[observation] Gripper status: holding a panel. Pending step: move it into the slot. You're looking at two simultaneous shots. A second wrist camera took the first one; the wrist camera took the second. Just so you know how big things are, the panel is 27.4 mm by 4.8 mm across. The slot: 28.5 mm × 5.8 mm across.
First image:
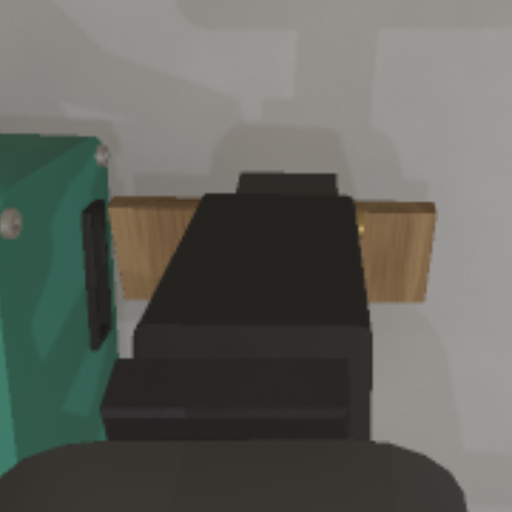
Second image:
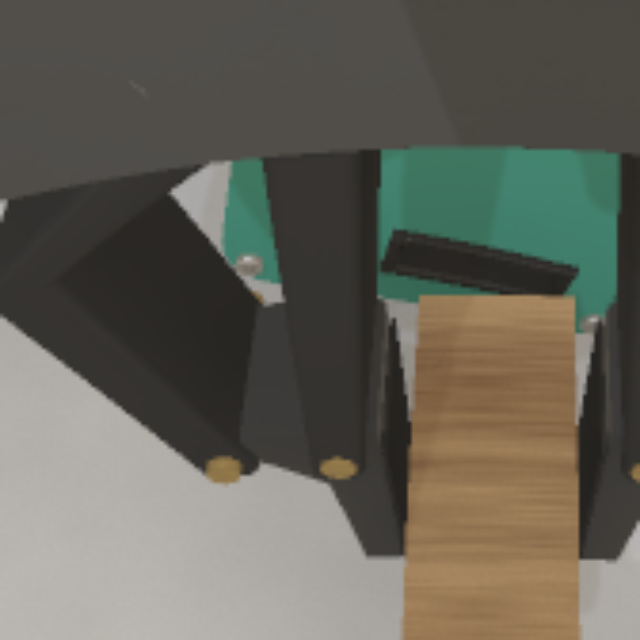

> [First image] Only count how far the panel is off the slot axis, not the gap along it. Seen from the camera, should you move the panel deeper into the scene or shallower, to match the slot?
Shallower

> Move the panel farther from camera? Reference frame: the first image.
No

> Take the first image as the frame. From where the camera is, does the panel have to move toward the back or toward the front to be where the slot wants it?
front

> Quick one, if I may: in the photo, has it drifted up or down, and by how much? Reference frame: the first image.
Up, 5.8 mm

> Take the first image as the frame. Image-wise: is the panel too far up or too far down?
Too far up

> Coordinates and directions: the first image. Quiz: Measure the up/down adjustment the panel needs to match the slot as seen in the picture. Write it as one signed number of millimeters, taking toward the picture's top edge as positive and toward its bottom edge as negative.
-5.8 mm
